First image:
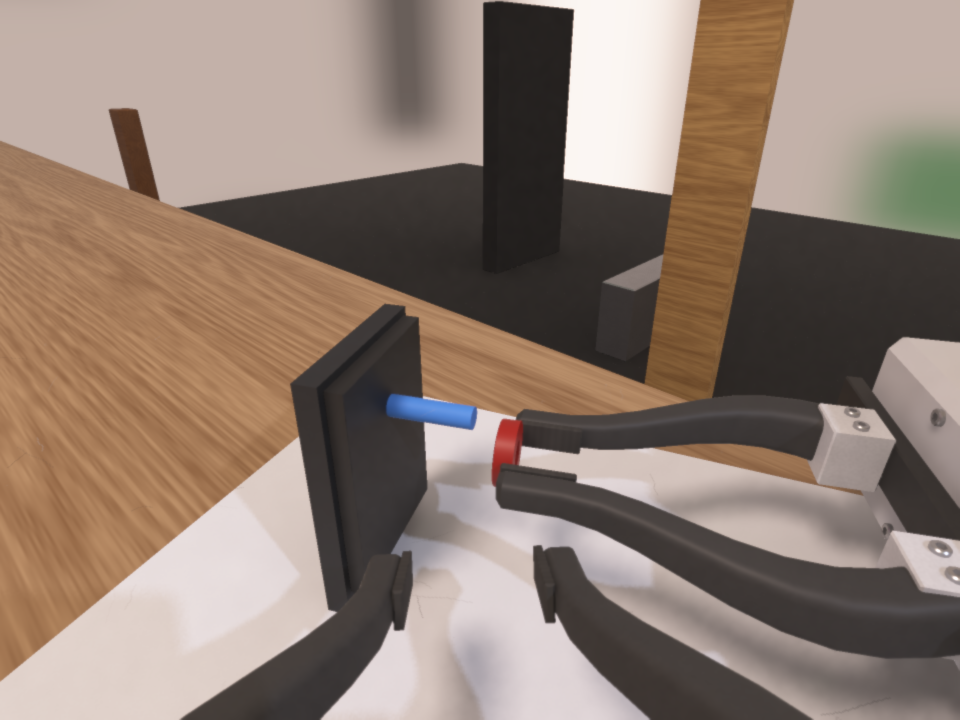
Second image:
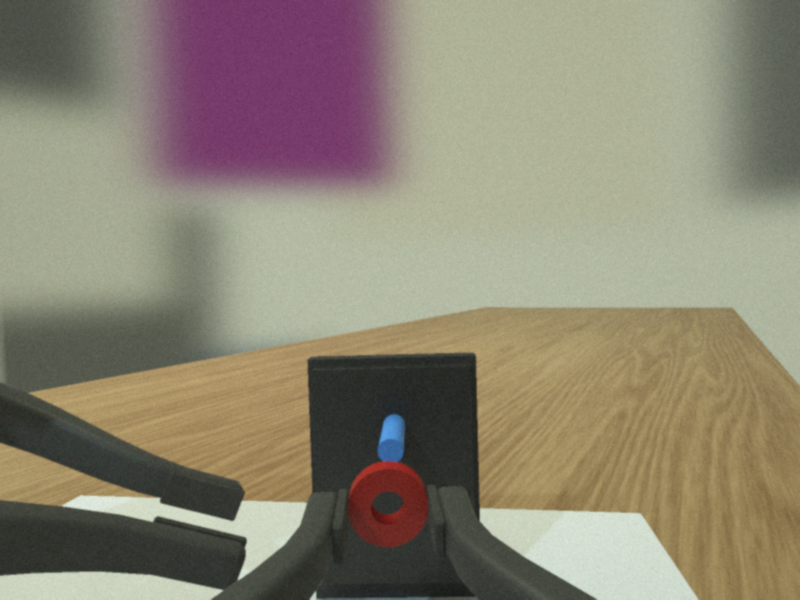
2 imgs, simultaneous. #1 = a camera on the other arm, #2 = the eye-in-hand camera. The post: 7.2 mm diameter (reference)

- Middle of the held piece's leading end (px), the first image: (498, 452)
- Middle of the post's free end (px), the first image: (473, 418)
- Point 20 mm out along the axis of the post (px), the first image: (538, 428)
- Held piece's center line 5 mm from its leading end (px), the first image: (514, 454)
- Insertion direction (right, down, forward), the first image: [-0.96, -0.13, 0.24]
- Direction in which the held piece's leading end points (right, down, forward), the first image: [-0.98, -0.11, 0.18]
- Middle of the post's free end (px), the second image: (390, 451)
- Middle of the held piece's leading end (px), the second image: (387, 498)
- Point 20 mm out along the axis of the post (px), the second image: (386, 477)
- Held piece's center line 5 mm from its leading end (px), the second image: (388, 506)
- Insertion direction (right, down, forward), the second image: [0.03, -0.04, 1.00]
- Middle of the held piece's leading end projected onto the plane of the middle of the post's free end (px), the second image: (389, 487)
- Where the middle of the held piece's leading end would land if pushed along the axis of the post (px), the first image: (473, 447)
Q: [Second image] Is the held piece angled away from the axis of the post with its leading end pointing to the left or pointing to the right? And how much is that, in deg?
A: Left, 4°
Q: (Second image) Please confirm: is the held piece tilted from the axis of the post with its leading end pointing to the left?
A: Yes
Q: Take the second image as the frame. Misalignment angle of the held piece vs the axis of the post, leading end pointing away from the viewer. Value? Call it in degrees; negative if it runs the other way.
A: 0
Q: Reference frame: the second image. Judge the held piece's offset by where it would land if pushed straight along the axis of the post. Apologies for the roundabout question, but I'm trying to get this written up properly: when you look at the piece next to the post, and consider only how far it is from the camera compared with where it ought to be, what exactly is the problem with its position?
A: It's too far from the camera
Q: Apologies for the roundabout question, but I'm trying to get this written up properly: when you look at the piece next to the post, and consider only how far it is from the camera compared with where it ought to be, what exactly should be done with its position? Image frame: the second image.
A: Move it closer to the camera
